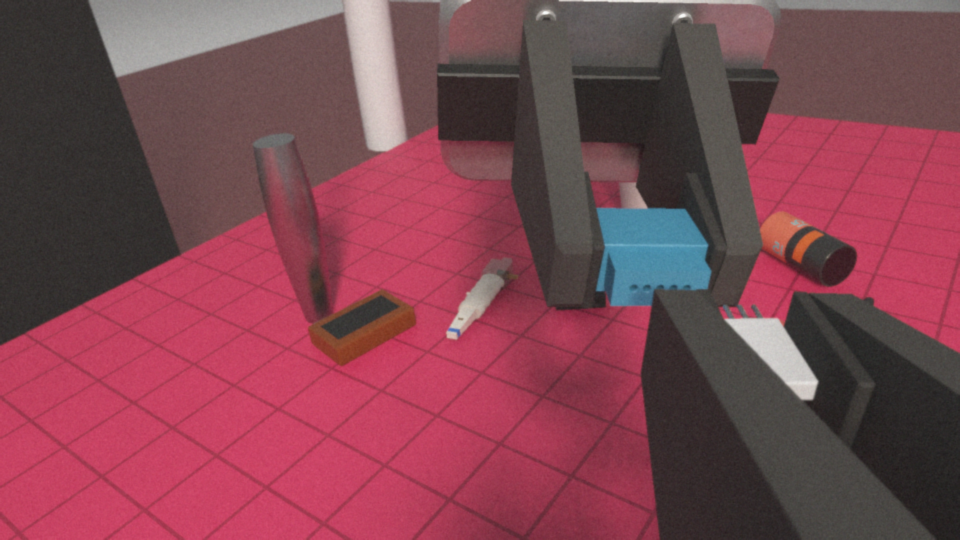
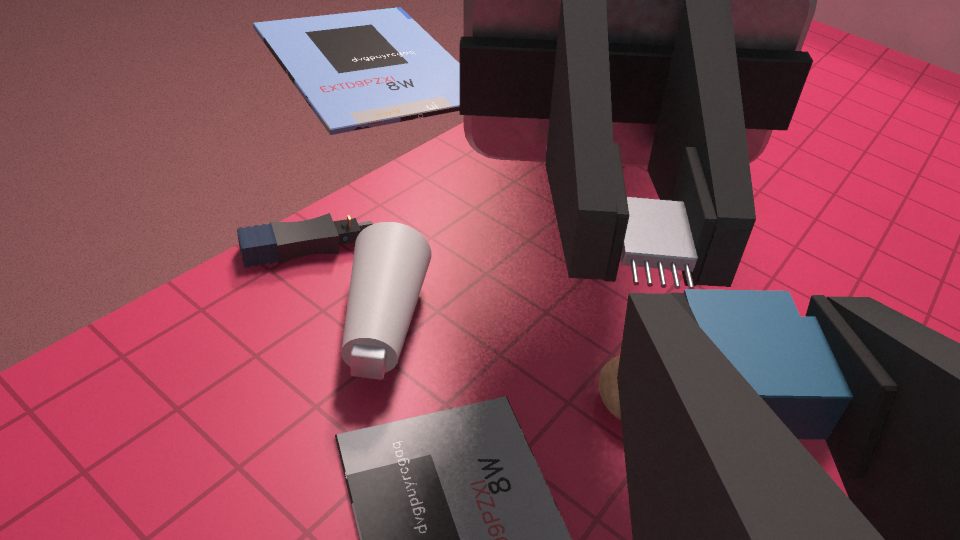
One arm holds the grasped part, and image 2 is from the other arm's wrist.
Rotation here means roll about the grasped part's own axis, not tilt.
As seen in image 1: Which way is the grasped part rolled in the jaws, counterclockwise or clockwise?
counterclockwise
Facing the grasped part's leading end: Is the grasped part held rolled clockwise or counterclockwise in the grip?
clockwise
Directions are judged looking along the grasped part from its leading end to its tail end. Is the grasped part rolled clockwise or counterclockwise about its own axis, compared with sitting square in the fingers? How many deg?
clockwise, 3°
